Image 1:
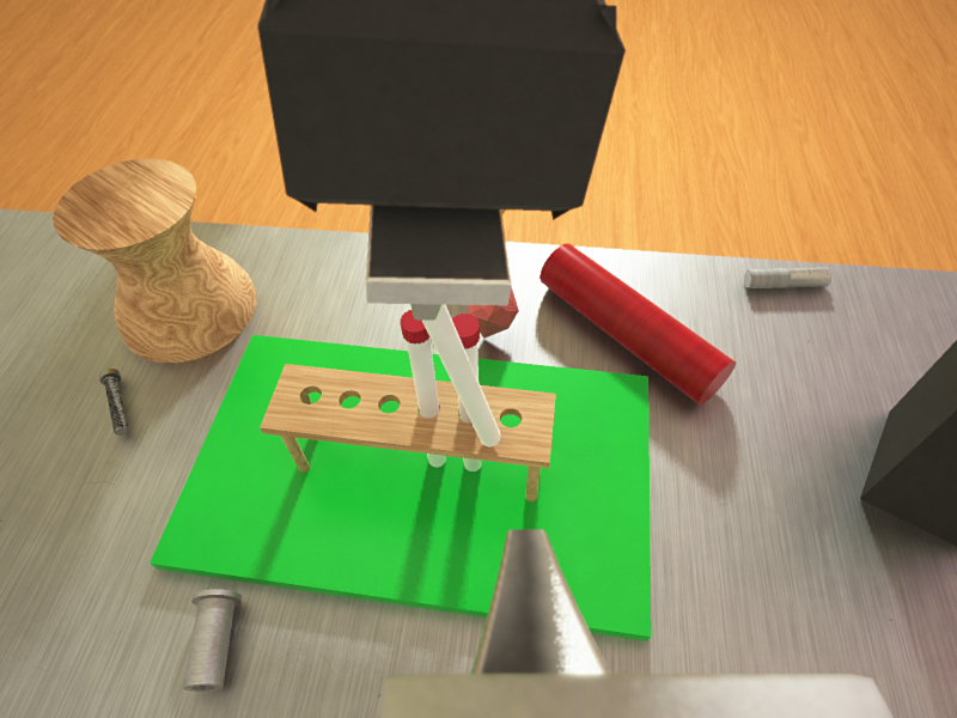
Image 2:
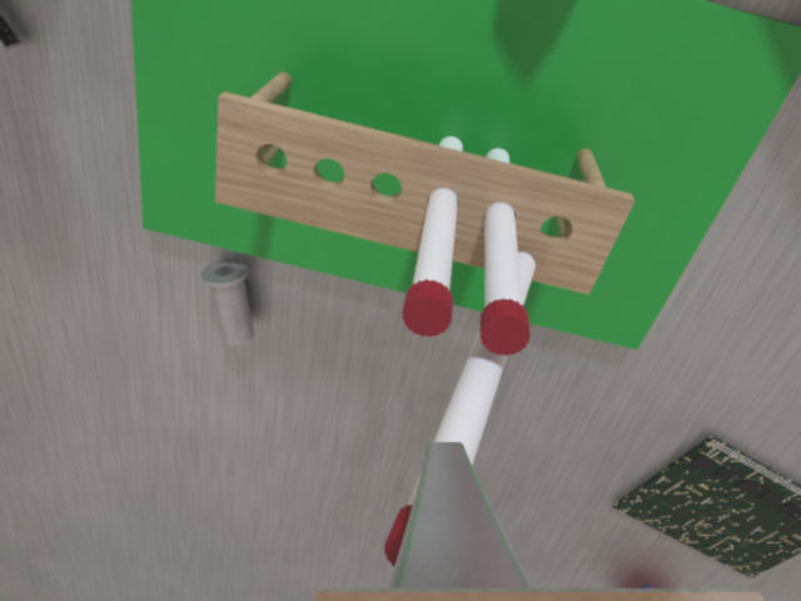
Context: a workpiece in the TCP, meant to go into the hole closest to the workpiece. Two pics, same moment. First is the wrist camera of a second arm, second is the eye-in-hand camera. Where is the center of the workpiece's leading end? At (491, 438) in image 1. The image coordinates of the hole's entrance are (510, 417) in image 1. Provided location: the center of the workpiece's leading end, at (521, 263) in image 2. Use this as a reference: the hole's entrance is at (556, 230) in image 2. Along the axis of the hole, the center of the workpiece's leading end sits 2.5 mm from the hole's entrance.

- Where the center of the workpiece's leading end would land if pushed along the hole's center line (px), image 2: (521, 259)
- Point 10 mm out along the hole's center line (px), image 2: (560, 247)

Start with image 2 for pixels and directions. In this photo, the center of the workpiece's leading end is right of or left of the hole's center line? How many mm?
Left, 10.8 mm

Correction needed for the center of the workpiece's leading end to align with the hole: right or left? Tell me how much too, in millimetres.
Right, 10.8 mm
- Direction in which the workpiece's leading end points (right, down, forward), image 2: [0.33, -0.51, 0.79]

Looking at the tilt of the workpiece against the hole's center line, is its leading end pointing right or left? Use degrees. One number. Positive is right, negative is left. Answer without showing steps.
12

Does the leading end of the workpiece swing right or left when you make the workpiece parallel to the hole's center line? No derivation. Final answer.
Left

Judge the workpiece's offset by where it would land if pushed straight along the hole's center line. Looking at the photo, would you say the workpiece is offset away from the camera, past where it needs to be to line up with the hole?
Yes

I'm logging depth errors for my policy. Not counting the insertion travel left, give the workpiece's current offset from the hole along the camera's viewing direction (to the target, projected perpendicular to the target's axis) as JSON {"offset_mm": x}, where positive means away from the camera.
{"offset_mm": 7.4}
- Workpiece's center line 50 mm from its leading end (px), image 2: (483, 368)
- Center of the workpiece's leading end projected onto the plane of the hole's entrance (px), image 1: (491, 441)
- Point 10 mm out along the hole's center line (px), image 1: (511, 404)
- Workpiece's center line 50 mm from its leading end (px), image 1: (455, 361)

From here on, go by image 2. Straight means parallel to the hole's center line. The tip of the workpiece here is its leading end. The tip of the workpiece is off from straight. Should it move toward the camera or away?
toward

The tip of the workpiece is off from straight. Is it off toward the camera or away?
away
